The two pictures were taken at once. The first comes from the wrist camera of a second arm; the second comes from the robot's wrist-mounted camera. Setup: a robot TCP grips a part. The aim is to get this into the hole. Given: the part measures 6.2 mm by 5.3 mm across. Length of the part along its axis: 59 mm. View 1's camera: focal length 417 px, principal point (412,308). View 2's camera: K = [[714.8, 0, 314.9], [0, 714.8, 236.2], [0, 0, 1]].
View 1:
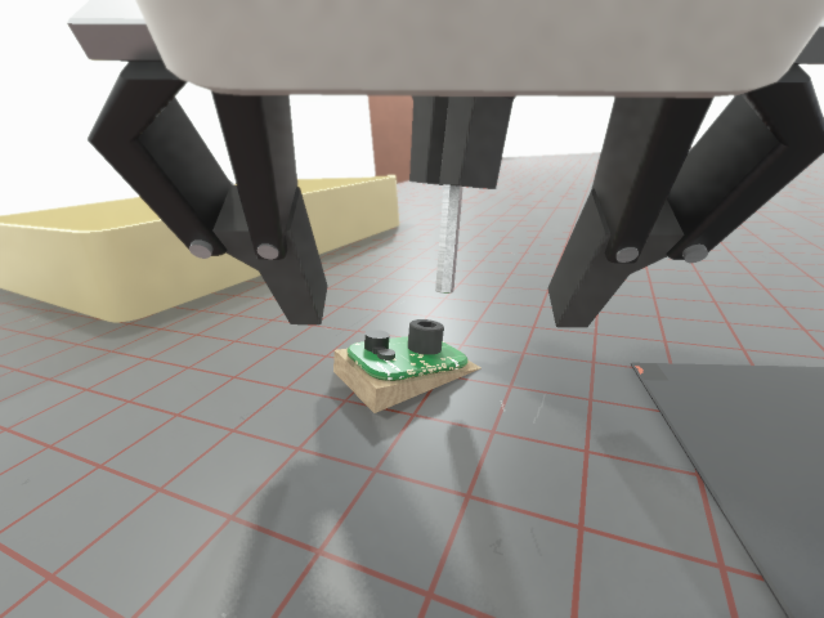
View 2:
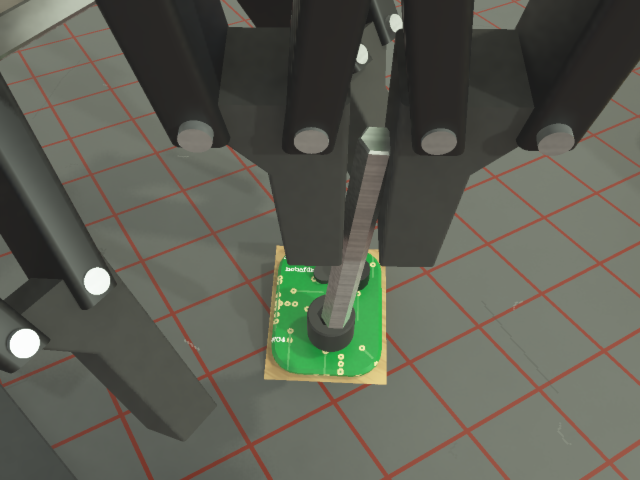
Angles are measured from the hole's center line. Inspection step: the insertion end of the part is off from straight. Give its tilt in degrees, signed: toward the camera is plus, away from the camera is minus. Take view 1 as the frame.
5°

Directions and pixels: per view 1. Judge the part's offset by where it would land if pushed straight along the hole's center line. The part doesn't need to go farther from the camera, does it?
No, it doesn't.

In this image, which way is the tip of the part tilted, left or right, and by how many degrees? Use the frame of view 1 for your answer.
Right, 2 degrees

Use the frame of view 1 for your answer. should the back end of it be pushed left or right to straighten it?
right

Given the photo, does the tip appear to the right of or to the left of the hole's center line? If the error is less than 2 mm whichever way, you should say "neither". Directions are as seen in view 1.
Right

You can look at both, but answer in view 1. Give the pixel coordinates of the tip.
(444,292)

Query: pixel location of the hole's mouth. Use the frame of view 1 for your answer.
(427,324)

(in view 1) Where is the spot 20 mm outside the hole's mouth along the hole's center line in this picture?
(433,263)

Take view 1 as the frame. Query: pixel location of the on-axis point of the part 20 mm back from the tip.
(449,230)

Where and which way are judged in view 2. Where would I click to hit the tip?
(335,317)

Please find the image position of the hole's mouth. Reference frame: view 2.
(331,314)

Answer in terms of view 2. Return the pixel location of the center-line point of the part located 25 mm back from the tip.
(349,258)

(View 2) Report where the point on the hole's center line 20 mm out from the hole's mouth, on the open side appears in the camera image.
(332,269)

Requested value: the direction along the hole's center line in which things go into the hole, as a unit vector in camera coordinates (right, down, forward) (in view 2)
[0.00, 0.57, 0.82]

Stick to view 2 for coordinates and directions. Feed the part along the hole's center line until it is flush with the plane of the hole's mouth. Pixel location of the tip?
(334,339)

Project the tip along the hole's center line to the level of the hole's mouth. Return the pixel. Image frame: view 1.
(440,321)

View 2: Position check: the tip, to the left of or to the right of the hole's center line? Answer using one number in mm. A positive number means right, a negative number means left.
0.9

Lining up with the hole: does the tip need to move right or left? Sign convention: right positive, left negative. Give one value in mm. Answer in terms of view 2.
-0.9
